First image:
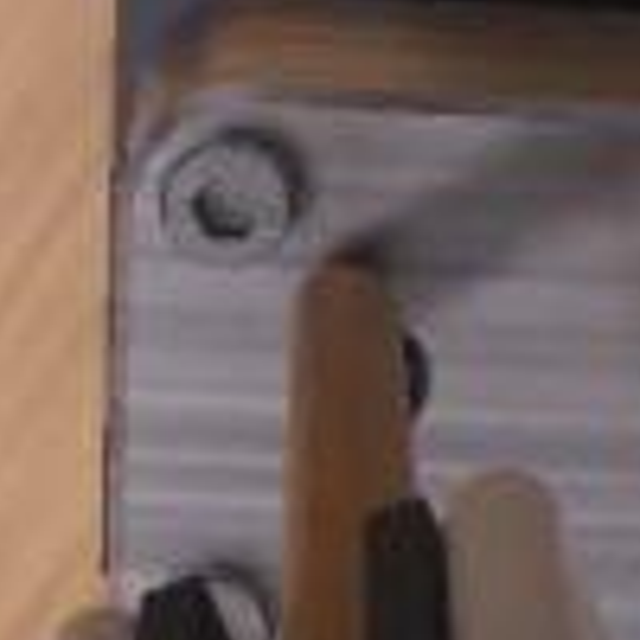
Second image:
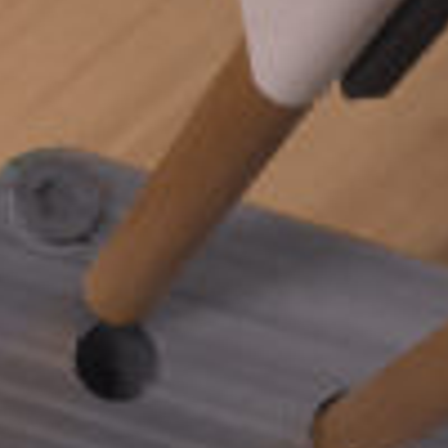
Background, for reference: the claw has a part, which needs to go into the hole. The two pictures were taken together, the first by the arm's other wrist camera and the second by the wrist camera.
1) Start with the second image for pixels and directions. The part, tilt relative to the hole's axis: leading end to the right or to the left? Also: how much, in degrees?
left, 1°
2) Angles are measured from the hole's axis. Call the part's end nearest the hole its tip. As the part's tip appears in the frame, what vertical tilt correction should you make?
Tip tilted up
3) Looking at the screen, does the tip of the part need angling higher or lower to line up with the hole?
Higher
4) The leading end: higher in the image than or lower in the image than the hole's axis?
higher
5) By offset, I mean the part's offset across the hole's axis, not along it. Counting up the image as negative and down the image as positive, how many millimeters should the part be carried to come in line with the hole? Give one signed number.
+4 mm
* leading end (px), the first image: [344, 317]
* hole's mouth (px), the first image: [369, 380]
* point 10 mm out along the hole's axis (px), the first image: [373, 454]
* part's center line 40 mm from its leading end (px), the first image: [355, 604]
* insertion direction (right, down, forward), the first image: [-0.03, -0.45, 0.89]
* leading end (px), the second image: [121, 289]
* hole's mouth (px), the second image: [118, 358]
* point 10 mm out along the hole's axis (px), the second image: [153, 319]
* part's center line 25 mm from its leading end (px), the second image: [228, 140]
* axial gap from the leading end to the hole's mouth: 3 mm
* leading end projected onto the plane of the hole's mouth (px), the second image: [113, 299]
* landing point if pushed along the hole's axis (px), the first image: [344, 301]
